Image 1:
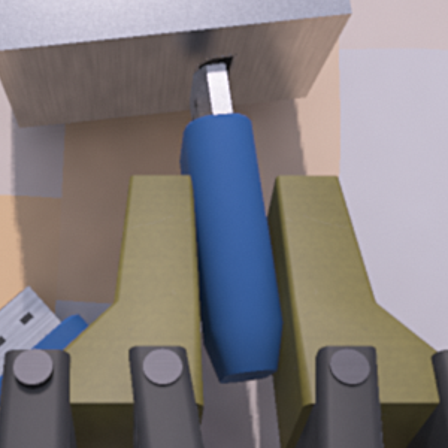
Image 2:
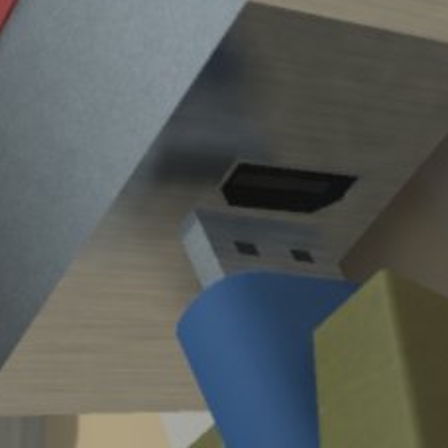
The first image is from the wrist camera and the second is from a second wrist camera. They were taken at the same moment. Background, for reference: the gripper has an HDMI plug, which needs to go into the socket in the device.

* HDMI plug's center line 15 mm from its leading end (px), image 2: (307, 368)
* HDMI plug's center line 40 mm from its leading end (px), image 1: (242, 342)
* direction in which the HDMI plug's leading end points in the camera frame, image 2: [-0.34, -0.83, 0.44]
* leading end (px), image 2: (242, 233)
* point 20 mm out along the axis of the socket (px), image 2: (385, 364)
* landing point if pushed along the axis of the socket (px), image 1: (202, 63)
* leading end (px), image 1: (205, 85)
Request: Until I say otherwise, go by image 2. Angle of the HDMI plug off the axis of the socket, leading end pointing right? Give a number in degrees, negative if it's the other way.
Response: 2
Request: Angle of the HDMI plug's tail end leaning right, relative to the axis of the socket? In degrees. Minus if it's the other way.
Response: -2
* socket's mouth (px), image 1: (212, 76)
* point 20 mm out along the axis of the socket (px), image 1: (228, 196)
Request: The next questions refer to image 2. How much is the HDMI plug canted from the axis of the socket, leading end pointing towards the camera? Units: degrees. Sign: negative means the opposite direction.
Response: -3
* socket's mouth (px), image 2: (285, 189)
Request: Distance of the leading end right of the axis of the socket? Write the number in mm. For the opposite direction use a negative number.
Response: -5
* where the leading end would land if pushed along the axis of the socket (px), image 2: (225, 201)
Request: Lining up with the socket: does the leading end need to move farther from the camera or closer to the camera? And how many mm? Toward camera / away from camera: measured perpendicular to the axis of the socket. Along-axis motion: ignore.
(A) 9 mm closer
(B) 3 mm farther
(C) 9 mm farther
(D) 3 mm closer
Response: B
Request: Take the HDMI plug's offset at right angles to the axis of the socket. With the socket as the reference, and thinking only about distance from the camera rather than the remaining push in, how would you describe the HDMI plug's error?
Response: Closer to the camera than the target
